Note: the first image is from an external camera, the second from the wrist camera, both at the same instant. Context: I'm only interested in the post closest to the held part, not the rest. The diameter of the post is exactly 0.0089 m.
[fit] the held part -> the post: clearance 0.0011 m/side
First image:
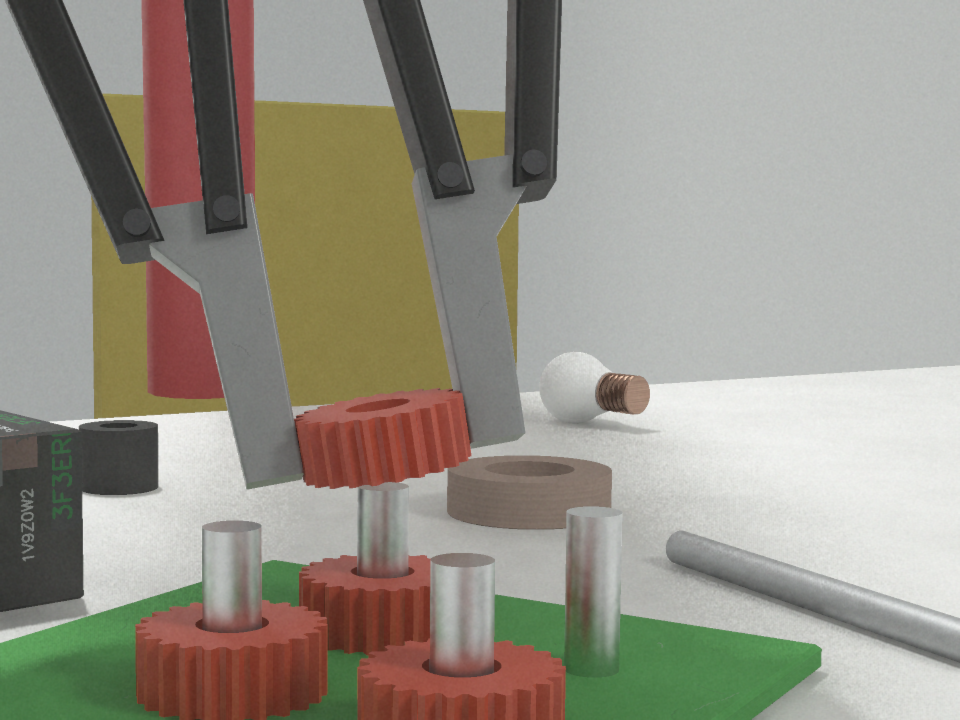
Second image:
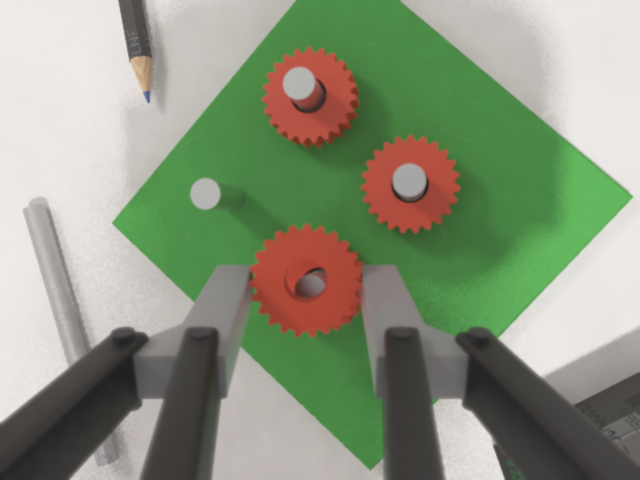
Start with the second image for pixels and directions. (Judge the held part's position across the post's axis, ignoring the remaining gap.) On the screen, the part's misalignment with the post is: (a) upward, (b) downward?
(a) upward

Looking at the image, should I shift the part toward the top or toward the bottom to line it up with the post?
Shift it toward the bottom of the image.

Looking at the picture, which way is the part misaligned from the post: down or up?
Up

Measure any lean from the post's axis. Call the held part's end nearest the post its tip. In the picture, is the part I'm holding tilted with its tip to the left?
Yes
